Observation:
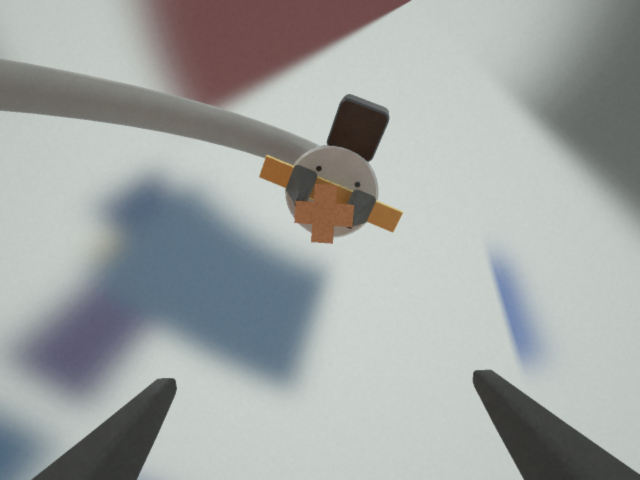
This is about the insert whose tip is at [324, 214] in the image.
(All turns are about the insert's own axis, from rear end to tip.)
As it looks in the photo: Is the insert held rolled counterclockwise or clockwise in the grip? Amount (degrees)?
18.3° counterclockwise
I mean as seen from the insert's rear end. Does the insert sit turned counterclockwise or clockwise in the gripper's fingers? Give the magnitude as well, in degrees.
18.3° clockwise
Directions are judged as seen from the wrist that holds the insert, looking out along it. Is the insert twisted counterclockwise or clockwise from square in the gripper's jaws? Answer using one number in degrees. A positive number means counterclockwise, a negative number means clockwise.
-18.3
